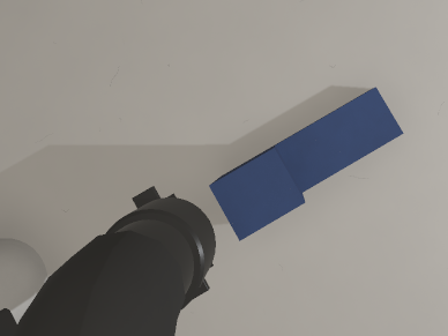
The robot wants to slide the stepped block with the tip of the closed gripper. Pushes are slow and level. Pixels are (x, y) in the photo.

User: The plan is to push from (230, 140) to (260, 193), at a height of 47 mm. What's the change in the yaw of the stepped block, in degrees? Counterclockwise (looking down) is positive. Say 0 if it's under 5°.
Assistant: 25
